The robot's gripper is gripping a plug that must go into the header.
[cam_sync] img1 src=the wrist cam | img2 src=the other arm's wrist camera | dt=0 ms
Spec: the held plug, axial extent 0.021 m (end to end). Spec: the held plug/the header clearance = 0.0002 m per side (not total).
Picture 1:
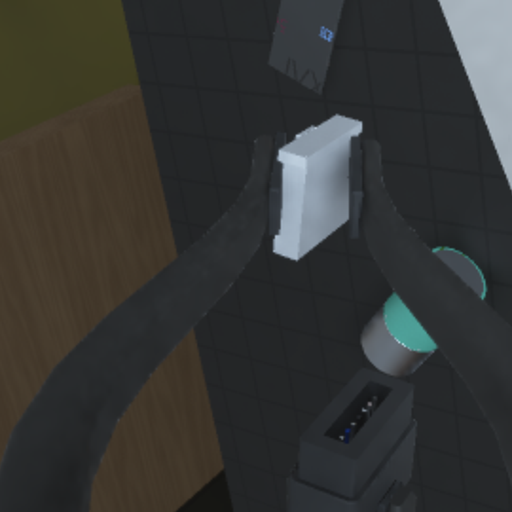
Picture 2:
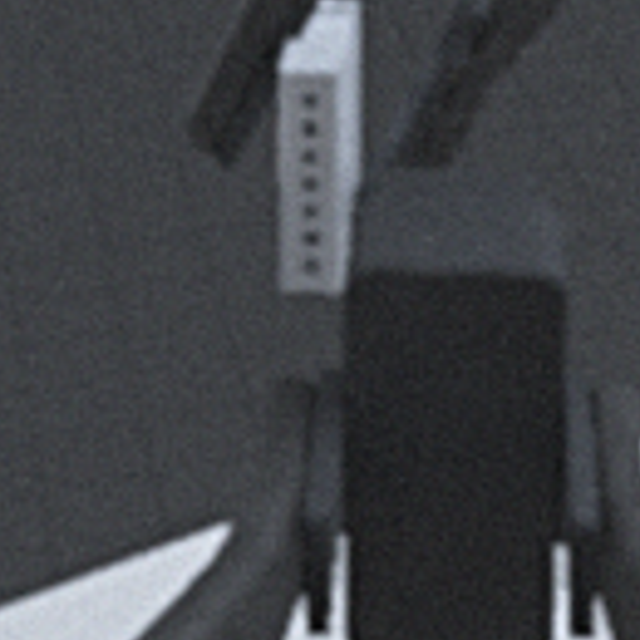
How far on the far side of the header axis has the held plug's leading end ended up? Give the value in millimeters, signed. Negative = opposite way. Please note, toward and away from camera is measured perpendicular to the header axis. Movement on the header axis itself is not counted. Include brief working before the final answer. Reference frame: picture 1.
Picture 1: leading end at [312, 236], header at [359, 410]
Picture 2: leading end at [310, 184], header at [454, 342]
Let g be the gap along the axis, d the offset away from picture 1's camera, and s the offset to the right in picture 1
s ≈ -11.6 mm
In picture 1 it looks 31.5 mm out along the axis: 0.8 g + 0.6 d + 0.02 s = 31.5
In picture 2 it looks 13.5 mm out along the axis: 0.39 g - 0.84 d - 0.39 s = 13.5
Solving: g = 35.4 mm, d = 5.7 mm
Answer: +5.7
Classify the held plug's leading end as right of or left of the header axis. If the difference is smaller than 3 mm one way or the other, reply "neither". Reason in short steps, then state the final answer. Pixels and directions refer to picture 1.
Leading end at [312, 236], header at [359, 410]
Gap along the axis ≈ 35.5 mm
Pushed straight in, it lands at [302, 390]
Its miss has a component of 57.9 px left
Scale that way ≈ 4.98 px/mm
Offset = 57.9 / 4.98 = 11.6 mm
Answer: left
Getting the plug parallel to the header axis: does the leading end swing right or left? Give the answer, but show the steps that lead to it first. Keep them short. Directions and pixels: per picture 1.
Leading end at [312, 236]
20 mm back along its center line: [322, 138]
If it were straight, that would be at [317, 139]
The difference has a component of 4.2 px right
At about 5.55 px/mm, that's 4.2 / 5.55 = 0.8 mm
Its back end leans asin(0.8 / 20) = 2° that way, so its leading end points left
Answer: right
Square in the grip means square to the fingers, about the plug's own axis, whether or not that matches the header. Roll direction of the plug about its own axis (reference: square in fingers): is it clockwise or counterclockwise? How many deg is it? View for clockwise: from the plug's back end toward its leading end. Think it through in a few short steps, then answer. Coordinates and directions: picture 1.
Across its leading end, its midline runs from [300, 232] to [323, 240]
Square in the fingers, that would run from [298, 235] to [325, 237]
So it's rolled about 27° clockwise
Answer: clockwise, 27°
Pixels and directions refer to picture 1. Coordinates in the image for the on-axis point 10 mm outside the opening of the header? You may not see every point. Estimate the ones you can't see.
[363, 369]
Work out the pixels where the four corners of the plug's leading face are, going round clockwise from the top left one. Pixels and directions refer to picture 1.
[273, 253], [325, 213], [348, 221], [297, 261]
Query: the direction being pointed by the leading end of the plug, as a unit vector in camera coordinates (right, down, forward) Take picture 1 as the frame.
[-0.12, 0.89, 0.44]
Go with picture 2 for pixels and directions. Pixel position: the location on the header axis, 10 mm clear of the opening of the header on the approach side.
[455, 293]
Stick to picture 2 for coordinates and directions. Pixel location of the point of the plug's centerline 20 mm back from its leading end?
[327, 118]
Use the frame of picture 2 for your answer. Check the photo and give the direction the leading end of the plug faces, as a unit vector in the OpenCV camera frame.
[0.02, 0.45, -0.89]
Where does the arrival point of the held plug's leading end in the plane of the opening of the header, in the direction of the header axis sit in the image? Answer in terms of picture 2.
[287, 340]
